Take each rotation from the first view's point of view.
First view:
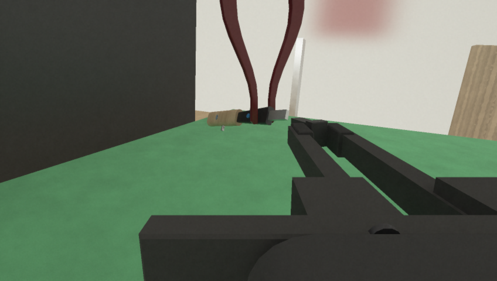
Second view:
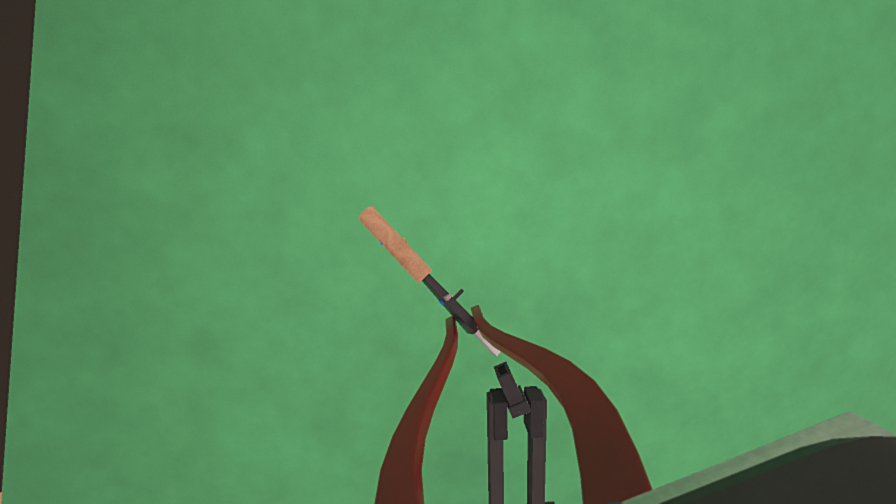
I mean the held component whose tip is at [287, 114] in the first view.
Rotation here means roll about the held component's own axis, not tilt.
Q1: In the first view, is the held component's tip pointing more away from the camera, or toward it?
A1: toward

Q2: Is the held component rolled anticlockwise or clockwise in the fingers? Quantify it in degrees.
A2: clockwise, 19.9 deg
